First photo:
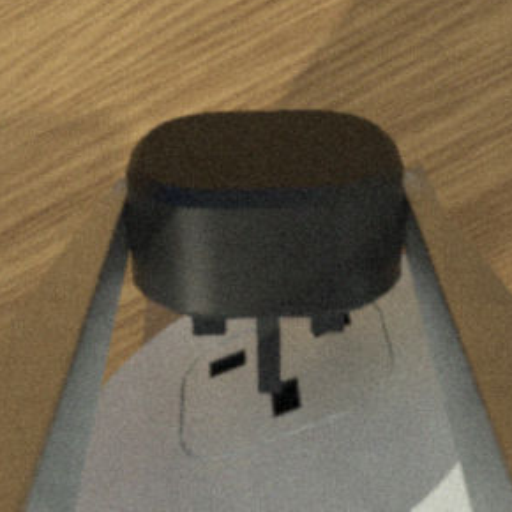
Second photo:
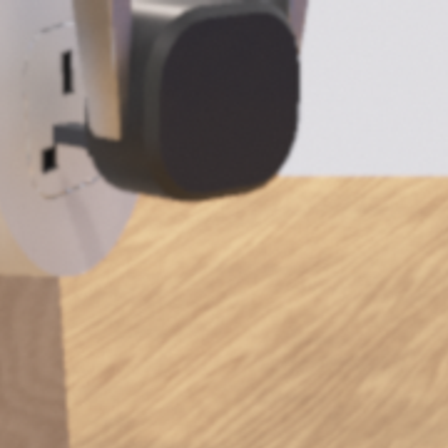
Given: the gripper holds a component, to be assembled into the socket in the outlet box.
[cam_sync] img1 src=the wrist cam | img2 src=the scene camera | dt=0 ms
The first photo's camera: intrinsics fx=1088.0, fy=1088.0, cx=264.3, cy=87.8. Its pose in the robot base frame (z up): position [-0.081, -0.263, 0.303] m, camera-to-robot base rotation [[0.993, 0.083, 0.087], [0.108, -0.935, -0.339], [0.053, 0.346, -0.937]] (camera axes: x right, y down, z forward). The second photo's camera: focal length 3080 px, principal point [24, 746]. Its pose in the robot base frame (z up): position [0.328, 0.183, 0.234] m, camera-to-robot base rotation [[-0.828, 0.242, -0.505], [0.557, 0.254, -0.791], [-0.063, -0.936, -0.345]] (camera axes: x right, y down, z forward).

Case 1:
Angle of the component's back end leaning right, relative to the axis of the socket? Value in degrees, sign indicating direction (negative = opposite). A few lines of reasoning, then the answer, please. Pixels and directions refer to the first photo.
Leading end at [268, 357]
30 mm back along its center line: [265, 205]
If it were straight, that would be at [201, 221]
The difference has a component of 64.3 px right
At about 5.86 px/mm, that's 64.3 / 5.86 = 11.0 mm
Its back end leans asin(11.0 / 30) = 22° that way, so its leading end points left
Answer: 22

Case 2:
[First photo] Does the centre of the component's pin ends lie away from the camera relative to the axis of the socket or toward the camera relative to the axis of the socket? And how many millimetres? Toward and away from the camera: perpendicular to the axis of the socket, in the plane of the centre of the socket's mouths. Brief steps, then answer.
The first photo: leading end at [268, 357], socket at [282, 372]
The second photo: leading end at [98, 82], socket at [69, 107]
Let g be the gap along the axis, d the offset away from the first photo's camera, and s the offset to the right in the first photo
s ≈ -1.1 mm
In the first photo it looks 3.3 mm out along the axis: 0.83 g + 0.55 d = 3.3
In the second photo it looks -5.3 mm across the axis (down is positive): 0.93 d + 0.36 s = -5.3
Solving: g = 7.5 mm, d = -5.3 mm
Answer: toward, 5.3 mm

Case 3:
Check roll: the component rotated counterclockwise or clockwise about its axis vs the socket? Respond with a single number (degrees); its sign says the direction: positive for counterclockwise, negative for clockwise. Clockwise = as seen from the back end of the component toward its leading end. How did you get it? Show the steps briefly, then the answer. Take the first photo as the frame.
Across its leading end, its midline runs from [190, 359] to [347, 356]
Matched to the socket, that would run from [190, 361] to [347, 354]
So it's rolled about 2° clockwise
Answer: -2

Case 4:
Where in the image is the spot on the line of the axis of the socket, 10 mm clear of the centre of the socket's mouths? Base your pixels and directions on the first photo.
[262, 330]

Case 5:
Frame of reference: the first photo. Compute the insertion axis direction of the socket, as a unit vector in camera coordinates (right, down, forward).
[0.38, 0.86, 0.34]

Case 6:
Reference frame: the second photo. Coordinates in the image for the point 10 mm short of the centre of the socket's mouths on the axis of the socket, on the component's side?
[110, 108]

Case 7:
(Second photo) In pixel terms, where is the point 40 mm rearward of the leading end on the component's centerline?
[228, 102]

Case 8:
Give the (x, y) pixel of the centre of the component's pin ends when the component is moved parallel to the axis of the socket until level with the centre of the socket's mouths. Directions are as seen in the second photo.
[67, 82]

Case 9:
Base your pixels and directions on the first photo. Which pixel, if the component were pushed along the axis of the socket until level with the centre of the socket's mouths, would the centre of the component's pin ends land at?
[284, 389]
